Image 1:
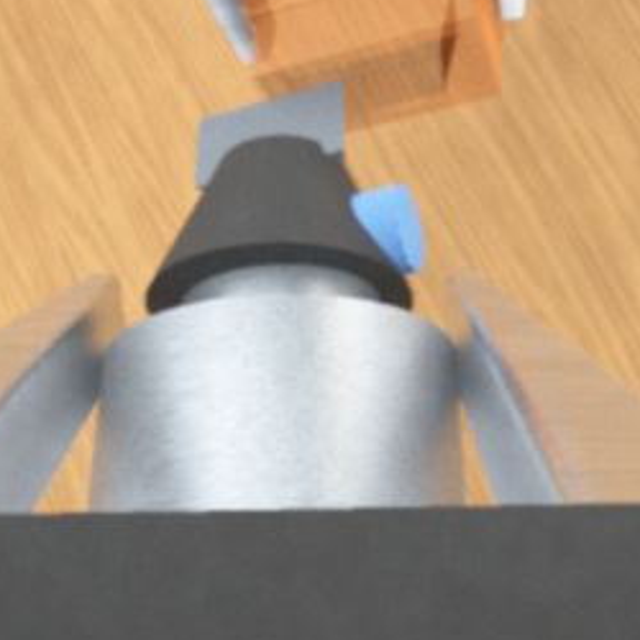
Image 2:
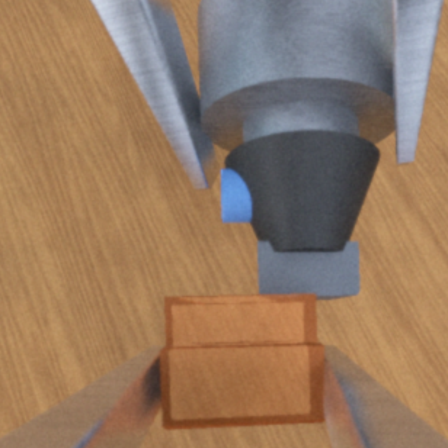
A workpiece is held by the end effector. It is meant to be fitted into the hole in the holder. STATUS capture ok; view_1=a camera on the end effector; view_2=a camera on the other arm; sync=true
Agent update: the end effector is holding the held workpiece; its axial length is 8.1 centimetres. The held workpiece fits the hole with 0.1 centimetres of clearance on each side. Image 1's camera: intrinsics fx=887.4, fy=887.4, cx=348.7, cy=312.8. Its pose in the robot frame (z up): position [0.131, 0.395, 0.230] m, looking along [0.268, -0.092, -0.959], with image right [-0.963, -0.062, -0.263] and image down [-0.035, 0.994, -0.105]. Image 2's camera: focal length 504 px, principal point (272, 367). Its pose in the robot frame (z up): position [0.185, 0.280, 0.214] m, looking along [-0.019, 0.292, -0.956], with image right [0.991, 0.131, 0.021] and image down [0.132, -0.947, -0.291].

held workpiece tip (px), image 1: (283, 117)
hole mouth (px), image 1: (379, 86)
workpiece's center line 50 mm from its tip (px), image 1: (279, 364)
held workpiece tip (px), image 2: (306, 298)
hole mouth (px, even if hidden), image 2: (239, 299)
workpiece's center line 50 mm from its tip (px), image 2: (300, 128)
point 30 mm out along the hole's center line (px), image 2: (236, 195)
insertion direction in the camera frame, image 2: [0.03, 1.00, 0.02]
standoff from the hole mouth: 0.1 mm
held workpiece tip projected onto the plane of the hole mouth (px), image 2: (306, 298)
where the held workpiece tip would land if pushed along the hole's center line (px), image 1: (283, 116)
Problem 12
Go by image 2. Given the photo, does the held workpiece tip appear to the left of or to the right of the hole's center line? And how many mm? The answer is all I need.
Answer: right, 19.4 mm
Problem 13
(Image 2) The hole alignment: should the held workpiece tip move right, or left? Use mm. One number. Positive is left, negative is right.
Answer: +19.4
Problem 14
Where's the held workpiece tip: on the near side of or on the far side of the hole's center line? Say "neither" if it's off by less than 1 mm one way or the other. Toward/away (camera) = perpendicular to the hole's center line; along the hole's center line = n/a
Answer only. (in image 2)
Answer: far side
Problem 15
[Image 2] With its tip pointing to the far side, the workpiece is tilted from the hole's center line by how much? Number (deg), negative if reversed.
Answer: 0
